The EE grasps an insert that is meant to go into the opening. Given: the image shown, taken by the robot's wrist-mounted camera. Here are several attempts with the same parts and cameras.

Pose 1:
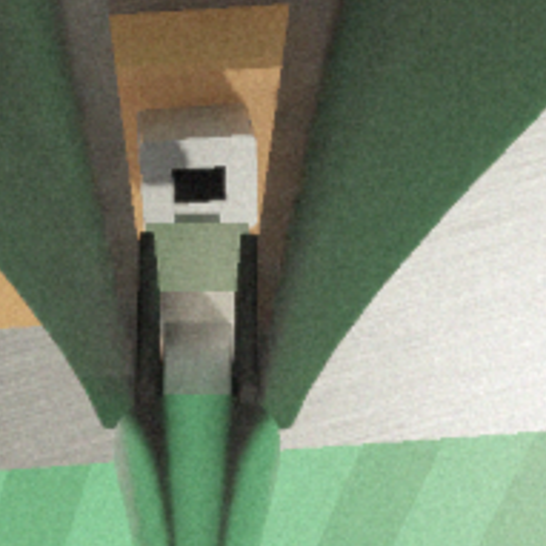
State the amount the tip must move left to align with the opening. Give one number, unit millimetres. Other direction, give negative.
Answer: -0.9

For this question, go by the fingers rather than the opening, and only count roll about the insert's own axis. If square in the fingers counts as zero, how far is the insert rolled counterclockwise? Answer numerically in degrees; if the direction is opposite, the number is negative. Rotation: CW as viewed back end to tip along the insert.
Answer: 0

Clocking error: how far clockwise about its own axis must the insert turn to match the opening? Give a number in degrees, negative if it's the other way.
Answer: -2

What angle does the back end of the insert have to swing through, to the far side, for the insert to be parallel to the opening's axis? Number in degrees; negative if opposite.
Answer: 0

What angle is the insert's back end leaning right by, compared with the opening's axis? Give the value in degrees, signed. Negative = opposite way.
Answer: -4

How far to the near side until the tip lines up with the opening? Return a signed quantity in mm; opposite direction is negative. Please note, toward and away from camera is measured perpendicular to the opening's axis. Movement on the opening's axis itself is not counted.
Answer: 2.6

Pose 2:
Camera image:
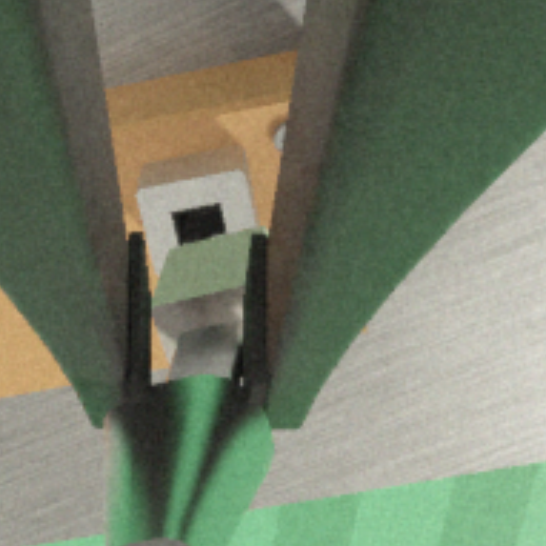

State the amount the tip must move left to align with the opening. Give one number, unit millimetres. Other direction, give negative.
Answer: 4.7

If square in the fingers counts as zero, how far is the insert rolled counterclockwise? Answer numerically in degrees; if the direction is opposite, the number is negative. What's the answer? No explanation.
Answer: 18

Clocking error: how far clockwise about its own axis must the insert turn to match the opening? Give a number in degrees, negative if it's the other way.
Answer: 5

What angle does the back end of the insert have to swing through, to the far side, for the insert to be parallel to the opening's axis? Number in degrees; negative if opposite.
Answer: -2

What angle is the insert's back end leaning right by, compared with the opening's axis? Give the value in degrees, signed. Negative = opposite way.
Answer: -6

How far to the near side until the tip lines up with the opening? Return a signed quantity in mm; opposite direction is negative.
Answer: -1.9

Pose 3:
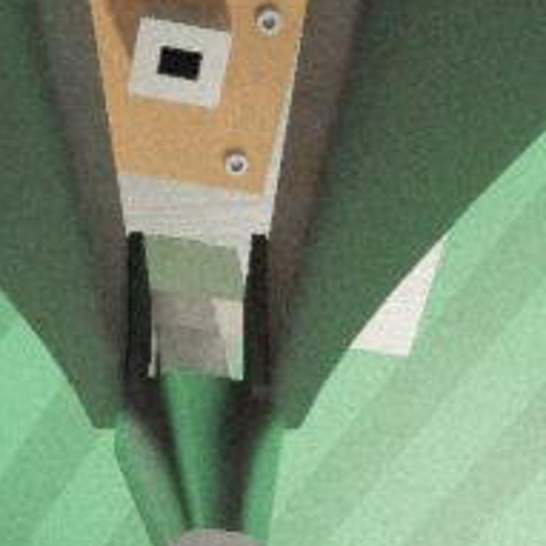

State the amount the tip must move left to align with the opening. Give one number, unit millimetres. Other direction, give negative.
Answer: 0.2

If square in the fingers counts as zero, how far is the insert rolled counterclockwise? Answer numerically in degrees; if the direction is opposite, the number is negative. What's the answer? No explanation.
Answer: -11

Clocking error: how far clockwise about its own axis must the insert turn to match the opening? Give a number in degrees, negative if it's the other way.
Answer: 0

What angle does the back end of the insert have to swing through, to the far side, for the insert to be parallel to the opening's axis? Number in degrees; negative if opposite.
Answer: 6

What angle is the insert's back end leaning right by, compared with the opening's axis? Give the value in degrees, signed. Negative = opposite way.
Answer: 3

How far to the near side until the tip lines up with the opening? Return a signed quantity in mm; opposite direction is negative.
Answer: 1.2

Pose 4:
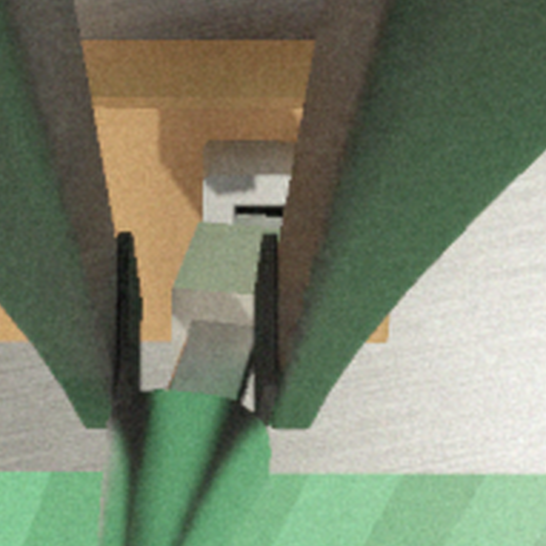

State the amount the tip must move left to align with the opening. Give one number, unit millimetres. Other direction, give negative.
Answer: -0.1

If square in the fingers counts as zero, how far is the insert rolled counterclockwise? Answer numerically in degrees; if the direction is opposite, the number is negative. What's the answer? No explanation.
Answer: 0

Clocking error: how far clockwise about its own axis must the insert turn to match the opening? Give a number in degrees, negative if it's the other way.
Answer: 0

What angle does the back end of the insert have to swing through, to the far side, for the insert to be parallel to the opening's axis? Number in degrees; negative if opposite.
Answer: 2

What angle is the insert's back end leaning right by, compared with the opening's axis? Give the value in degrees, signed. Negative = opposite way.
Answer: -10

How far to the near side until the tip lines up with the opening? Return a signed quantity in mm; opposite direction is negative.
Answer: -1.4

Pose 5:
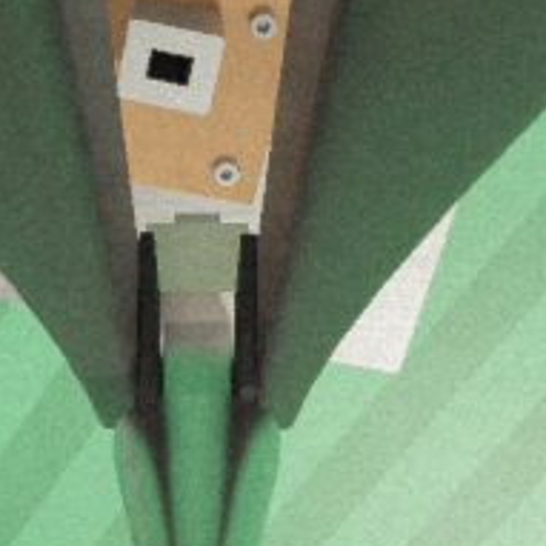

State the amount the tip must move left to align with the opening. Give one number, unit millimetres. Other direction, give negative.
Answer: 4.1

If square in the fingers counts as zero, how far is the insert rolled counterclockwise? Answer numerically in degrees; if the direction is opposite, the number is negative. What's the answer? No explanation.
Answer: 0

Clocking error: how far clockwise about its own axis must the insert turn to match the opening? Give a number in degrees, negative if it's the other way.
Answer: 12

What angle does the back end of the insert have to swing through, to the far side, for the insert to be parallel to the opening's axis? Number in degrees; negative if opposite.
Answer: 0

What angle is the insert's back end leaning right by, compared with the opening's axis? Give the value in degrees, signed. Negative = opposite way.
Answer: 0

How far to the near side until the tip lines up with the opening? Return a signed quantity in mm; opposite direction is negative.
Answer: 0.6
